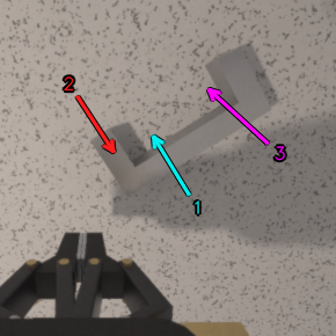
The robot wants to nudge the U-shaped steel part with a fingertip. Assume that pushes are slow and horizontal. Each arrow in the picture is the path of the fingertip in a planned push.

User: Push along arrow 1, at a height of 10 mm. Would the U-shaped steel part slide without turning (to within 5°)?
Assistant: No.

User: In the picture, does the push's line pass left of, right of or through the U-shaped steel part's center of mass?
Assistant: Left of it

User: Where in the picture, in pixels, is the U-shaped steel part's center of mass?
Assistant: (180, 133)
